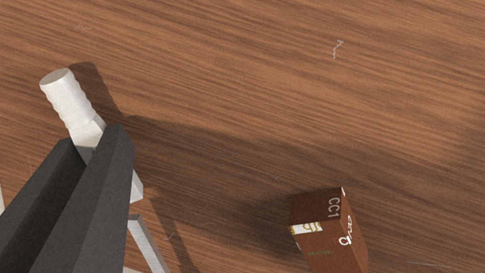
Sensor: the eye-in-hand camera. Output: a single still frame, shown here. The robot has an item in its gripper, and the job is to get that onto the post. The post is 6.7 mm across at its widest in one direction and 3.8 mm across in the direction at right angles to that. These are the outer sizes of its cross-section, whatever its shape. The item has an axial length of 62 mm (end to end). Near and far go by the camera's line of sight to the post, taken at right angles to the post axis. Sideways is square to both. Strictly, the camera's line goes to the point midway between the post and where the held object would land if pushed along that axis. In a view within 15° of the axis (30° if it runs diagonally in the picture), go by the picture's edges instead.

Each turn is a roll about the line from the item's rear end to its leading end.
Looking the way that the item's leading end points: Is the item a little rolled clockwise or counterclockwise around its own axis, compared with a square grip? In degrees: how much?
Counterclockwise, 11 deg

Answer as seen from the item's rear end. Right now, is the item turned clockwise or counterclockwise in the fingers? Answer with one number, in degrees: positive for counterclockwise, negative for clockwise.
11

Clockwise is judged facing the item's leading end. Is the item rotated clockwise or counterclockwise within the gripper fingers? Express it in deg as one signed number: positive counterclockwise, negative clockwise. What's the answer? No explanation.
-11

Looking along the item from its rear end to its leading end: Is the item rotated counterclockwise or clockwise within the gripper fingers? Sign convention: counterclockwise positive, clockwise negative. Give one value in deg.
11

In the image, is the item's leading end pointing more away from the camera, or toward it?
Away
